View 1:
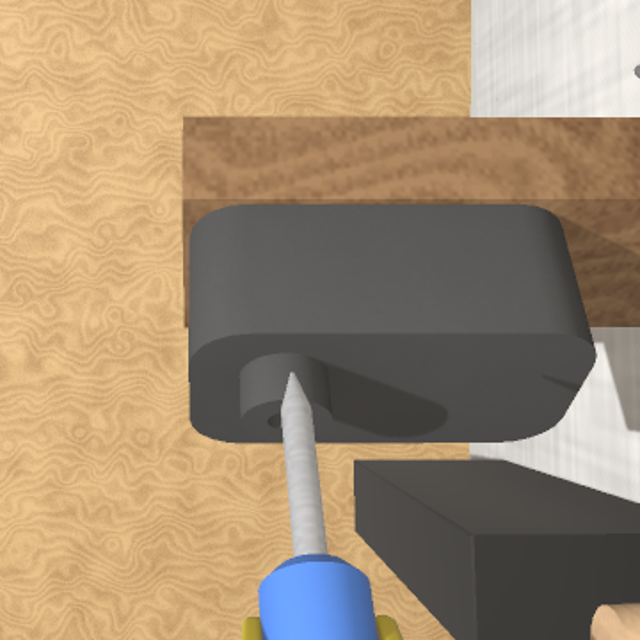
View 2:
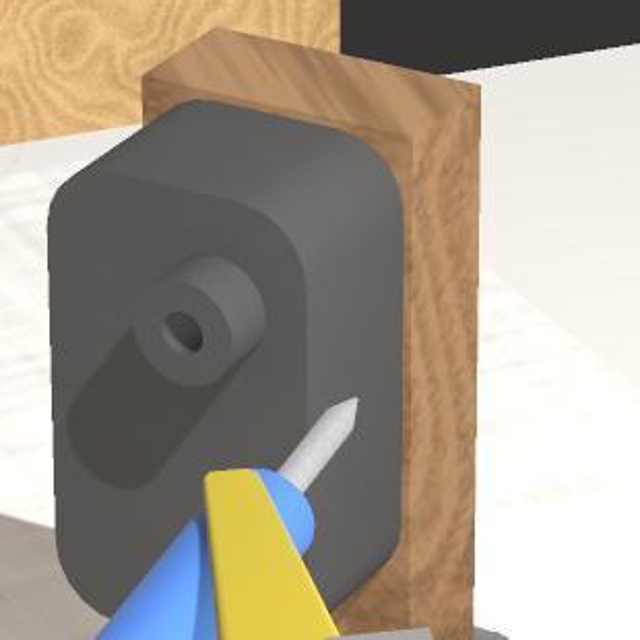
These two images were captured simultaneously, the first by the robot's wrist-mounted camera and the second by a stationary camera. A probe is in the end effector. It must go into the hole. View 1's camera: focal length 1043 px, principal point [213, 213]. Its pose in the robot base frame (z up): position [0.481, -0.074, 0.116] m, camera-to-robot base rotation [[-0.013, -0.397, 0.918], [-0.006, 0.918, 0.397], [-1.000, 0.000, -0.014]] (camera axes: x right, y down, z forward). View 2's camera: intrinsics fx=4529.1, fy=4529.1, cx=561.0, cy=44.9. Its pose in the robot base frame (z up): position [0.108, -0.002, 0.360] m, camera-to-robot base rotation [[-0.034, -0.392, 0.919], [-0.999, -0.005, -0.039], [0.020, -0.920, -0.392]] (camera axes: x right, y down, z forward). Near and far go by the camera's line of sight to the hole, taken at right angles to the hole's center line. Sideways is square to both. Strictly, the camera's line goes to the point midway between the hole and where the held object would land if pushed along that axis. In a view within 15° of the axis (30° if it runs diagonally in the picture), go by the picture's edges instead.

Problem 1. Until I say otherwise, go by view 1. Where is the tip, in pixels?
[292, 373]
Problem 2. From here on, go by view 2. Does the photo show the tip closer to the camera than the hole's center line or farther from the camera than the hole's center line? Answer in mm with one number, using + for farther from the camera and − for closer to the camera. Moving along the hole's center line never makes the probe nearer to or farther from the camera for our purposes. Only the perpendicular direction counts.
-21.6
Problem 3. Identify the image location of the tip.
[355, 399]
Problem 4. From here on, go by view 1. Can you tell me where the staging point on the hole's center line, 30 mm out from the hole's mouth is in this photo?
[297, 612]
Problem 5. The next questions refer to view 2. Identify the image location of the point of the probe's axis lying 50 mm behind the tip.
[199, 598]
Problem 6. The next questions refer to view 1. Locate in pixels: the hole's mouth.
[286, 421]
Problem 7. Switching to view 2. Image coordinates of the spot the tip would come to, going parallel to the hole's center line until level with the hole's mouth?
[386, 373]
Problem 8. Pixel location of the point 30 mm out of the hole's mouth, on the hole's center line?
[54, 431]
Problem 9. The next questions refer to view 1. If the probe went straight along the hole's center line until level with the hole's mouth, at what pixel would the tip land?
[289, 323]
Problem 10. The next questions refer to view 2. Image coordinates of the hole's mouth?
[182, 333]
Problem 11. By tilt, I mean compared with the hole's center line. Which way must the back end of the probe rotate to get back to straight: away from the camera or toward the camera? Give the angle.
Away from the camera, 5°
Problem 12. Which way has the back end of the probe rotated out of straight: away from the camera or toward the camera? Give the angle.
Toward the camera, 5°
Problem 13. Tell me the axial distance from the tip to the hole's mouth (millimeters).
7.8 mm
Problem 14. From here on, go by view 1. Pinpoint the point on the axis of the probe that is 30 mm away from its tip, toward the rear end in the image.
[313, 585]
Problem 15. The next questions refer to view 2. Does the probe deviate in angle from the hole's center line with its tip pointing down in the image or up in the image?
Up
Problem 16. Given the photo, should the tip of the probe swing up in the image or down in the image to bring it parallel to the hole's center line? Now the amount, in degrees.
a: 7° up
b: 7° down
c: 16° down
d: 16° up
b
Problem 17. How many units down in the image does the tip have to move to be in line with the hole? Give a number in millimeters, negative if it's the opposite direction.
-19.8
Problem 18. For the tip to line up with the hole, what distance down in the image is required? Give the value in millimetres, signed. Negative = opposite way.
-19.8
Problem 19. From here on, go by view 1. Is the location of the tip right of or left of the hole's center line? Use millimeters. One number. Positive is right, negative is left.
1.3
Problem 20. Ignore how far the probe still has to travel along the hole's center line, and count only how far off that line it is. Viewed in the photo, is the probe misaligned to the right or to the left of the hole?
Right
